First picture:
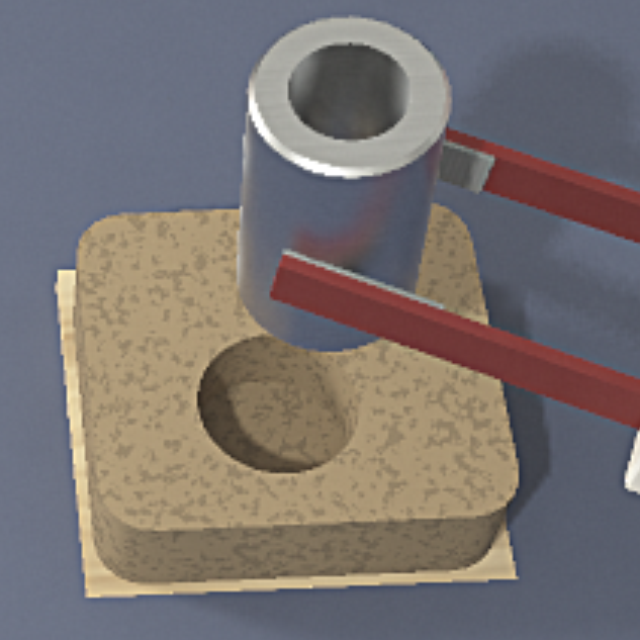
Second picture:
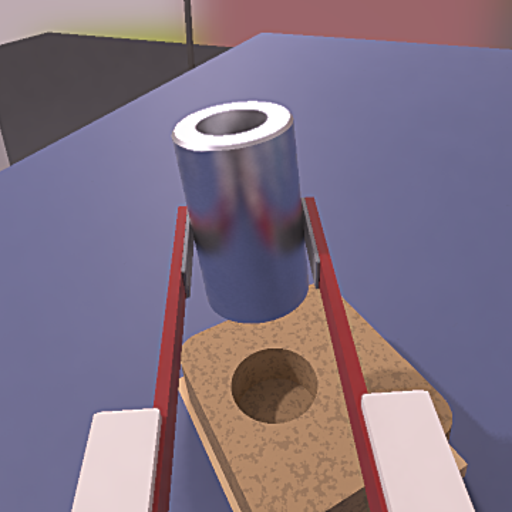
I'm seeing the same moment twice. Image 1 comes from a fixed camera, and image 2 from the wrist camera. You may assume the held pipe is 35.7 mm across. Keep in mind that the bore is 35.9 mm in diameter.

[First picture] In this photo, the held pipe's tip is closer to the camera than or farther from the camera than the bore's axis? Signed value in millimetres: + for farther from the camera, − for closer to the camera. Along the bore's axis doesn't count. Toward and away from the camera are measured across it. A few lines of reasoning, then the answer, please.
The first picture: tip at [326, 275], bore at [278, 403]
The second picture: tip at [257, 286], bore at [274, 383]
Let g be the gap along the axis, d the offset away from the first picture's camera, and s the offset to the right in the first picture
s ≈ 3.6 mm
In the first picture it looks 27.1 mm out along the axis: 0.51 g + 0.86 d - 0.01 s = 27.1
In the second picture it looks -2.4 mm across the axis (right is positive): 0.99 d + 0.11 s = -2.4
Solving: g = 58.0 mm, d = -2.8 mm
Final answer: -2.8

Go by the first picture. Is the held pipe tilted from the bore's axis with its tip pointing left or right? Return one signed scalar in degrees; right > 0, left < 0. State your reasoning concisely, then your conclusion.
Tip at [326, 275]
50 mm back along its center line: [344, 128]
If it were straight, that would be at [362, 125]
The difference has a component of 16.9 px left
At about 5.58 px/mm, that's 16.9 / 5.58 = 3.0 mm
Its tail end leans asin(3.0 / 50) = 3° that way, so its tip points right
Final answer: 3

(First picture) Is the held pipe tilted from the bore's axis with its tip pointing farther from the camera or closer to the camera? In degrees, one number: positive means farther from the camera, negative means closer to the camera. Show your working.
If it were straight, the held pipe would be seen about 34° from end-on
It's seen about 33° from end-on
Its tail end leans 34 - 33 = 1° closer to the camera, so its tip points farther from the camera
Final answer: 1

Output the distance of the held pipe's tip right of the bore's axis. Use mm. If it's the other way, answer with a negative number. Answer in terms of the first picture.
3.6
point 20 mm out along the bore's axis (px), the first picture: [288, 356]
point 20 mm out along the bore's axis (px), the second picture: [270, 350]
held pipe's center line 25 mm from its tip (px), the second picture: [247, 226]
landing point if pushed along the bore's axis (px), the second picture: [269, 391]
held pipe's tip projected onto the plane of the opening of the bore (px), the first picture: [291, 417]

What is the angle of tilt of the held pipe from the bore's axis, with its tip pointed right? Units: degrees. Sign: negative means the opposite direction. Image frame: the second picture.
2

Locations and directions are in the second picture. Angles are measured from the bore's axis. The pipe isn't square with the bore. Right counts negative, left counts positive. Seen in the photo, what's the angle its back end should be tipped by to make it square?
-2°
